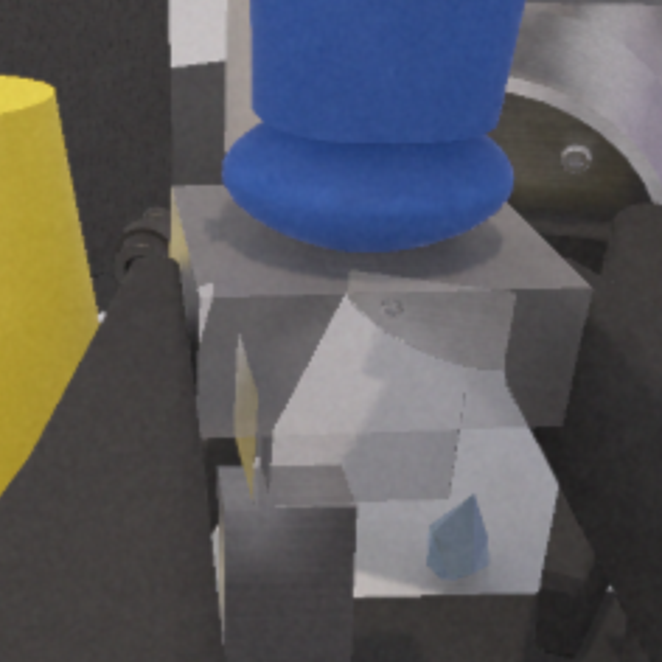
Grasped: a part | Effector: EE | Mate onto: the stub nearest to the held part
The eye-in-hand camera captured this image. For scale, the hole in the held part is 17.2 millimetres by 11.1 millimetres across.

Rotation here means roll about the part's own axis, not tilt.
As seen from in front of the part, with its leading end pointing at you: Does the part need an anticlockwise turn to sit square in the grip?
yes
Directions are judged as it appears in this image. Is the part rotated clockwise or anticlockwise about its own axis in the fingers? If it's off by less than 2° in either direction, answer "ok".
anticlockwise
